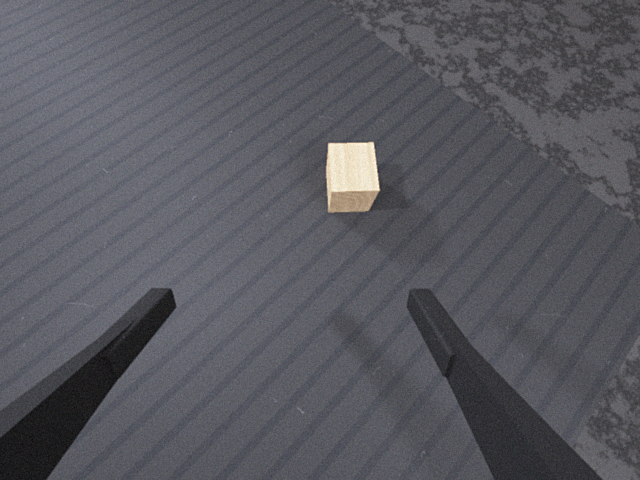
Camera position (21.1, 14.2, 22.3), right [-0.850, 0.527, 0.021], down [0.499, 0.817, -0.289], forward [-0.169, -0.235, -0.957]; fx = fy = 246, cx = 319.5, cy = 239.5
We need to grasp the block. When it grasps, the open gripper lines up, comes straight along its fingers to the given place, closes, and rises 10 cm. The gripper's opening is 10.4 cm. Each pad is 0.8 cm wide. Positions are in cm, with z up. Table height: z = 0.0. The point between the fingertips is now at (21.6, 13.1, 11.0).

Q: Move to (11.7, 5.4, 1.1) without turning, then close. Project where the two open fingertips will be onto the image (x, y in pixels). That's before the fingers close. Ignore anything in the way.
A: (296, 180) and (402, 181)

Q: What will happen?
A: It's held firmly, and lifts cleanly.
